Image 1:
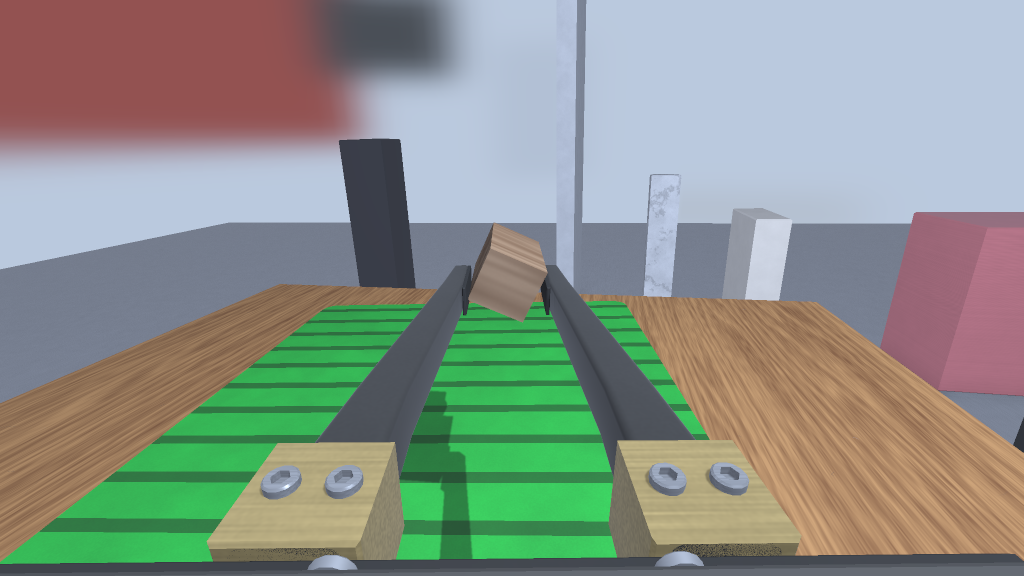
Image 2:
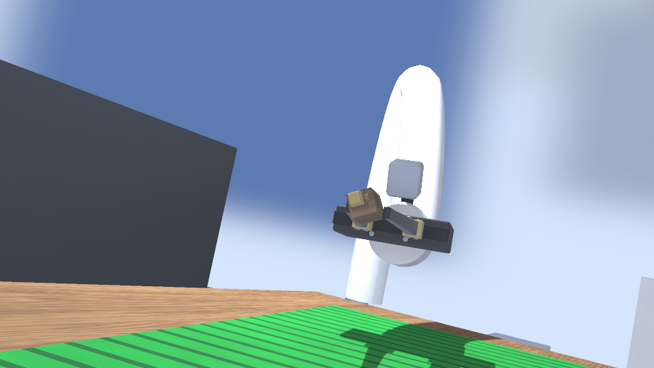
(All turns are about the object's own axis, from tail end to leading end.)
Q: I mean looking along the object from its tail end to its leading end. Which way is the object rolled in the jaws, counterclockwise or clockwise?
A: clockwise
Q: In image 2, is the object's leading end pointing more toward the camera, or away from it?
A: toward
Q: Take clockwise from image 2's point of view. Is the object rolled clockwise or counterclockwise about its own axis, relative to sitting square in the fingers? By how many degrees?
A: counterclockwise, 24°
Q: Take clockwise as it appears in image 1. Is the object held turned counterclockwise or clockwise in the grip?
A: clockwise
